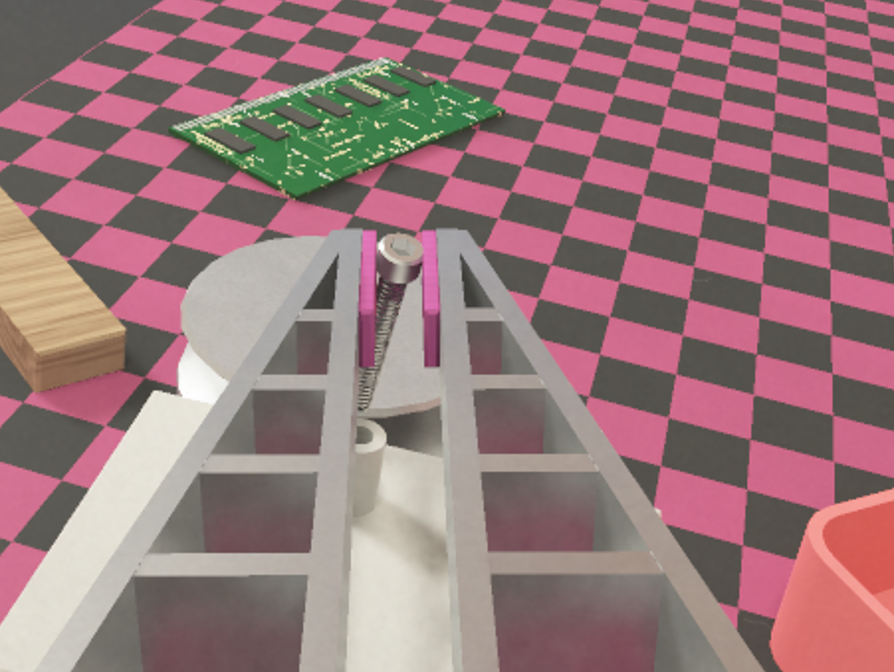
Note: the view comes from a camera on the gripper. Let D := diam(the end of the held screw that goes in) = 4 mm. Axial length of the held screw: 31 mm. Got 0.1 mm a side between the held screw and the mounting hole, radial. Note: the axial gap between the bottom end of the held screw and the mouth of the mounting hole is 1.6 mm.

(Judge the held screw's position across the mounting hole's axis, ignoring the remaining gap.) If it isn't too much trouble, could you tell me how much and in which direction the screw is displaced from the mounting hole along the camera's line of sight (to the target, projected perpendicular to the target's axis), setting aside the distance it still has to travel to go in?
5 mm away from the camera
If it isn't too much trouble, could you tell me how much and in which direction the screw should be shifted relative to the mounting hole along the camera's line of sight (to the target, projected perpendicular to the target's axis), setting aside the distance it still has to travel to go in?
5 mm toward the camera
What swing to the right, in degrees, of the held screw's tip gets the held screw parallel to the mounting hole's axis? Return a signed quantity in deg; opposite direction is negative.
6
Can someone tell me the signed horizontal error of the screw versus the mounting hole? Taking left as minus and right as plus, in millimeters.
-1 mm
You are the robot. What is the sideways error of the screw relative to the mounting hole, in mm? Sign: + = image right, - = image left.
-1 mm
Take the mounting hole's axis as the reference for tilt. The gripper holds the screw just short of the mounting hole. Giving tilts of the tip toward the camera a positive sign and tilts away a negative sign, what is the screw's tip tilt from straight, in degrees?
-11°
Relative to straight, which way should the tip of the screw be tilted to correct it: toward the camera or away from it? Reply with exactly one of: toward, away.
toward
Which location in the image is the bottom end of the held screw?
(357, 402)
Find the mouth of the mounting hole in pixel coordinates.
(359, 435)
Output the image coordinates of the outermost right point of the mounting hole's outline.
(373, 437)
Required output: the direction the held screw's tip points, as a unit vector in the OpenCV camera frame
[-0.22, 0.77, 0.60]
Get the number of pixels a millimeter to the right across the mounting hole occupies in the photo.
7.1
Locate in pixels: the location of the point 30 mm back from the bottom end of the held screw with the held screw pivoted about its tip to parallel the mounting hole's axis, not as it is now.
(383, 221)
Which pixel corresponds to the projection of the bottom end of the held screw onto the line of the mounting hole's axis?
(360, 426)
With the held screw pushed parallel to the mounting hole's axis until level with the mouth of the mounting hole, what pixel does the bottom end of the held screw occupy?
(356, 411)
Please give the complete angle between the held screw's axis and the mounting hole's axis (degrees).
13 deg
